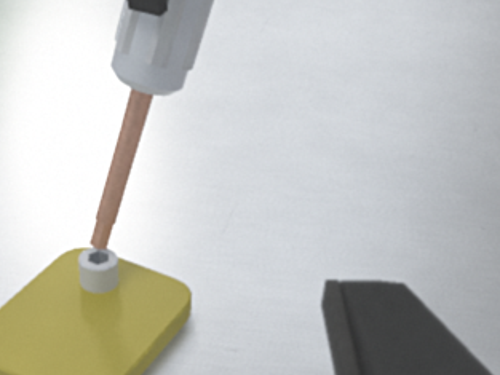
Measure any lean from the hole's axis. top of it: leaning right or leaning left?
right

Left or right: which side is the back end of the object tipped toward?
Right

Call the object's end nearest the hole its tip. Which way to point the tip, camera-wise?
Away from the camera.

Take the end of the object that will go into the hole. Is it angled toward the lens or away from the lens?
Toward the lens

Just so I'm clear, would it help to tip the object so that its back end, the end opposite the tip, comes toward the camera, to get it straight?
Yes

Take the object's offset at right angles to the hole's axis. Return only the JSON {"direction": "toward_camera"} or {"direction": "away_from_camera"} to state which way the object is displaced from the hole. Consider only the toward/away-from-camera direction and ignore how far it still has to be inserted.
{"direction": "away_from_camera"}
